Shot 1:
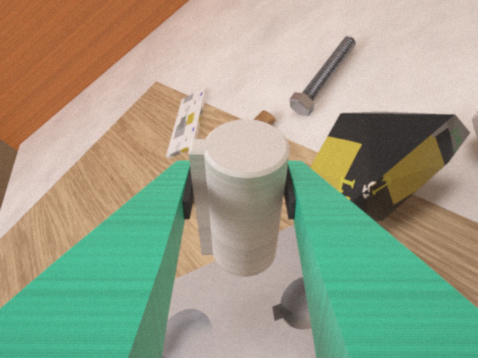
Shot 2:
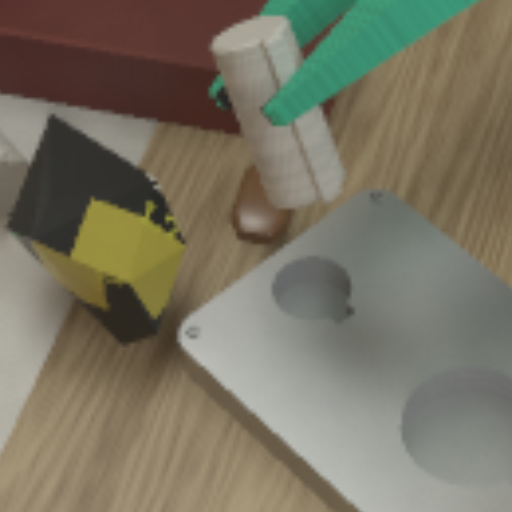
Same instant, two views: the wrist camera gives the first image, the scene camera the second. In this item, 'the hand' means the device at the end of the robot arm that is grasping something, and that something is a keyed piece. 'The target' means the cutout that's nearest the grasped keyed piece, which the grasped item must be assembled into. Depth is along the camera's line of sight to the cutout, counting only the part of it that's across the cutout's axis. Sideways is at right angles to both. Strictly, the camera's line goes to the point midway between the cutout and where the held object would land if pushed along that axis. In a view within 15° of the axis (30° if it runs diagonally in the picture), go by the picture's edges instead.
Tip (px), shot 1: [244, 249]
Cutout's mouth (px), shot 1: [304, 301]
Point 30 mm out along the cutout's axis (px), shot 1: [271, 271]
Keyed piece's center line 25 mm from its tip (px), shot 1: [245, 205]
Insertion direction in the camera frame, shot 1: [0.54, 0.58, 0.61]
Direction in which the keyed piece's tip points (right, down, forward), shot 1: [0.01, 0.67, 0.74]
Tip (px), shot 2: [308, 190]
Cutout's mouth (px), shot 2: [311, 288]
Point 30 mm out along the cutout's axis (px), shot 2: [308, 225]
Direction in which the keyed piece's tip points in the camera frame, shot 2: [0.30, 0.90, 0.32]
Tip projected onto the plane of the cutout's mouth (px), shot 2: [313, 291]
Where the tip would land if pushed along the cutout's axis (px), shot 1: [301, 301]

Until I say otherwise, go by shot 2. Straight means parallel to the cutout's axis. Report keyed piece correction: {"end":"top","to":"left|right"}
{"end":"top","to":"right"}

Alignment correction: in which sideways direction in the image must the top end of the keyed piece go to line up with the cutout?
Right

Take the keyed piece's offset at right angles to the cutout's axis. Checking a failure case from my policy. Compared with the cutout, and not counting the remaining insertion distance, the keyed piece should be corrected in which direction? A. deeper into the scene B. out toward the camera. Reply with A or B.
A

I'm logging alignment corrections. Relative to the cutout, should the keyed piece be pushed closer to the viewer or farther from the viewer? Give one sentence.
It should be pushed farther from the viewer.

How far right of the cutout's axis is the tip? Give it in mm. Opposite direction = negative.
0.4

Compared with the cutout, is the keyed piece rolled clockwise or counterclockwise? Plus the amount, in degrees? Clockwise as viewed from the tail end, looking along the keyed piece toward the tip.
6 degrees clockwise

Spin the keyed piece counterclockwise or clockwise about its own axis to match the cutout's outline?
Counterclockwise

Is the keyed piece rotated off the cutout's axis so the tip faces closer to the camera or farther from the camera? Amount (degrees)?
28 degrees closer

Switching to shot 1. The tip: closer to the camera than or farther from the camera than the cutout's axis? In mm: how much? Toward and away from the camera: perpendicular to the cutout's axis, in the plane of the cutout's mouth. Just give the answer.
1.3 mm farther
